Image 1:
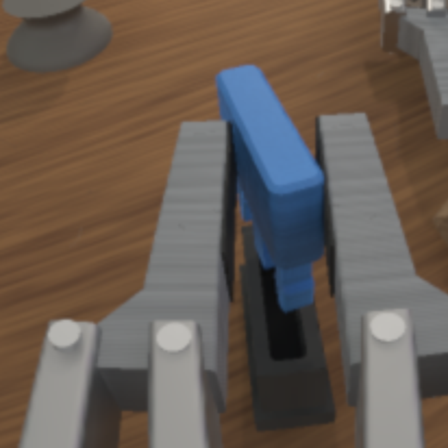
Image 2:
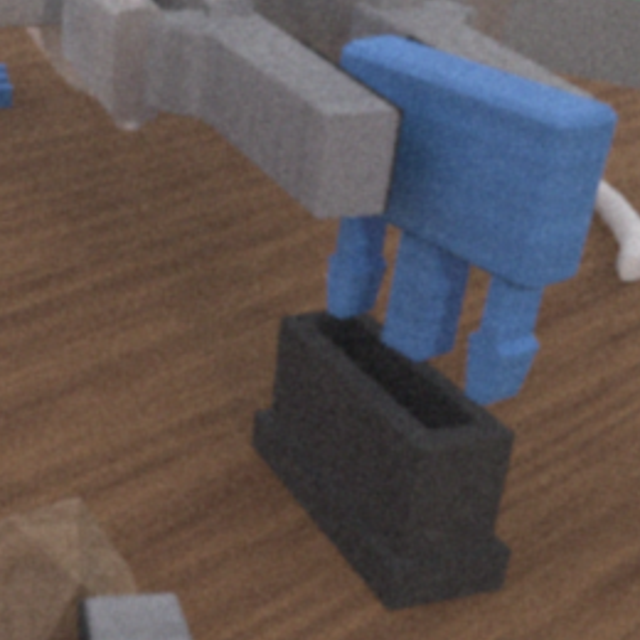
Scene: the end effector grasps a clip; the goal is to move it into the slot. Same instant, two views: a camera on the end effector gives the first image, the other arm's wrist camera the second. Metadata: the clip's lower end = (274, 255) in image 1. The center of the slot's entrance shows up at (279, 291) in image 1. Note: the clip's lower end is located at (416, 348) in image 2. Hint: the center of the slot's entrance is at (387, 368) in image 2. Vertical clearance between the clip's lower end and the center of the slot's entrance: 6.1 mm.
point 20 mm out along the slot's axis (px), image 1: (275, 235)
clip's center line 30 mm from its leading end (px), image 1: (266, 155)
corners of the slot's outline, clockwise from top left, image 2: (308, 320), (352, 315), (480, 423), (429, 431)
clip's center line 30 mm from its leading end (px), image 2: (456, 143)
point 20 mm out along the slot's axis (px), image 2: (407, 241)
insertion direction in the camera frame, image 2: [0.02, 0.86, 0.50]
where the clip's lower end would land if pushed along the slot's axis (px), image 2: (410, 386)
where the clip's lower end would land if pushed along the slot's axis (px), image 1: (275, 270)

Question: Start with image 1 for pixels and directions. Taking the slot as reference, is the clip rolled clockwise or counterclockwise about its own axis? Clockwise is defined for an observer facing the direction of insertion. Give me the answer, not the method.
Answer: counterclockwise

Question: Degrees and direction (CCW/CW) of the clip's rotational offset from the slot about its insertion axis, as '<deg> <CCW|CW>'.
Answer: 12.8 CCW

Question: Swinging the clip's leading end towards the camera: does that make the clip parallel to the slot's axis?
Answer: no

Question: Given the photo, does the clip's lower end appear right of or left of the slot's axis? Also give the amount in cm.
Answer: left, 0.1 cm

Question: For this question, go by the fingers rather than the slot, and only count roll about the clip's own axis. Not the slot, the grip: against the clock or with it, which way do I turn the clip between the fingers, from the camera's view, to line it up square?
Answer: with

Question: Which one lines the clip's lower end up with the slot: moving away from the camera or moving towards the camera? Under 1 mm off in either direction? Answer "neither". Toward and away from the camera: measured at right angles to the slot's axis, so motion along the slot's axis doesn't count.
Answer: towards

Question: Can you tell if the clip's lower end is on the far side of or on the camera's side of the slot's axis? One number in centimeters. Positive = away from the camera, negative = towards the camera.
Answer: 0.6

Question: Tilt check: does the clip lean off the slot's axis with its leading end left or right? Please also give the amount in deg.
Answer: right, 0.2°

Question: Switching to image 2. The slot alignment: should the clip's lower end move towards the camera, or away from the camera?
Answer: away

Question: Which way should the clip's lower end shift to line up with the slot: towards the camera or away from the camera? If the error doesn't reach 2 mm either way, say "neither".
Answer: away
